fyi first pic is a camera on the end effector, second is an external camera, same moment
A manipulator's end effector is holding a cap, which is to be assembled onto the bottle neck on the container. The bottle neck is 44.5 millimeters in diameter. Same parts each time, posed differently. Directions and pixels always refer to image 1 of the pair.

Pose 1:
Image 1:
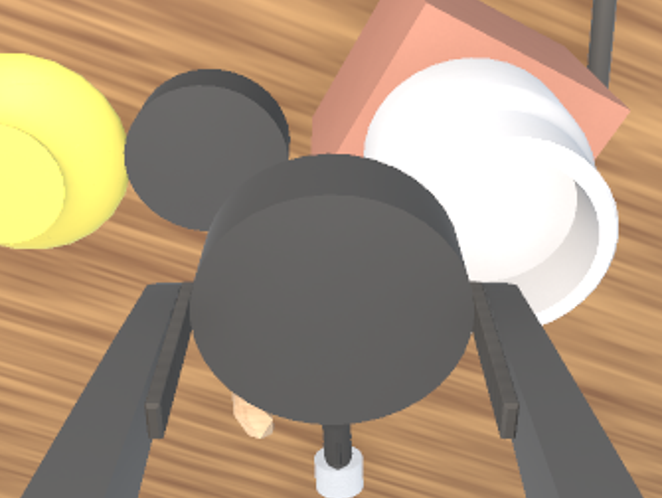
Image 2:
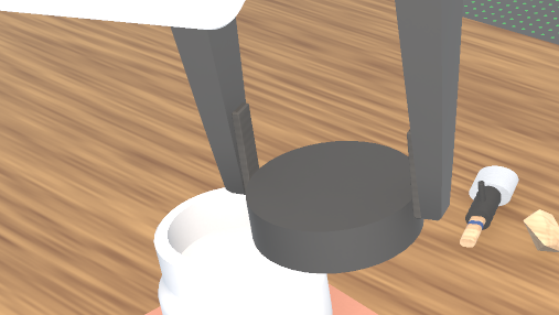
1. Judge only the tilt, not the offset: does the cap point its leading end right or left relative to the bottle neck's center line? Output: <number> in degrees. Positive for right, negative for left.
1

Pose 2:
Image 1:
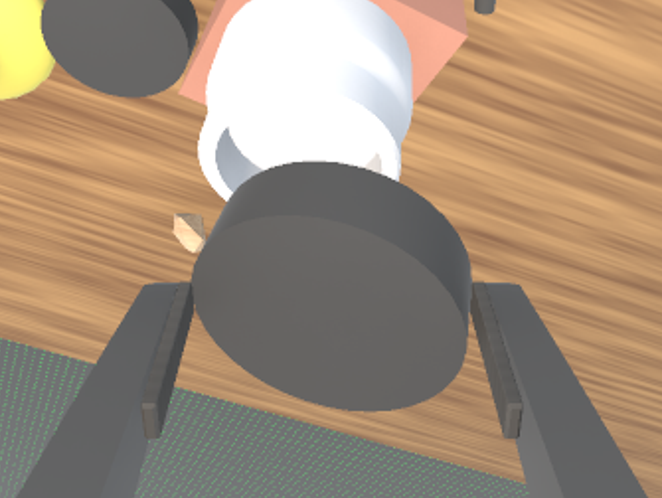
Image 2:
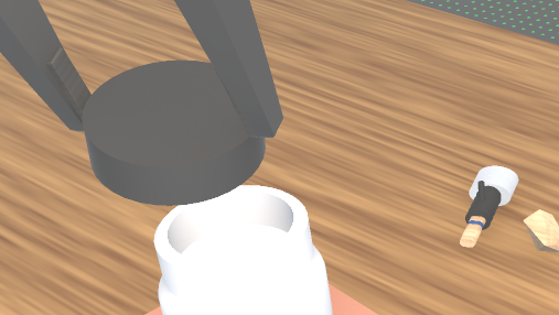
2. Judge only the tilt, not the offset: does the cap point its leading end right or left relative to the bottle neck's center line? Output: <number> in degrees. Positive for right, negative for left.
9

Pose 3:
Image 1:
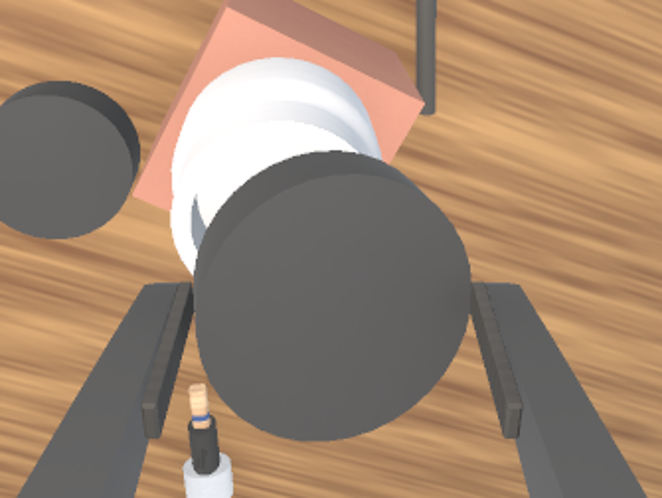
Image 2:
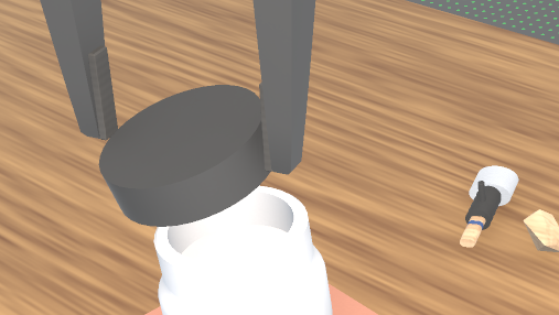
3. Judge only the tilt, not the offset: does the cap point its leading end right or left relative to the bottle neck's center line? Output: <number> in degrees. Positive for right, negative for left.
-9
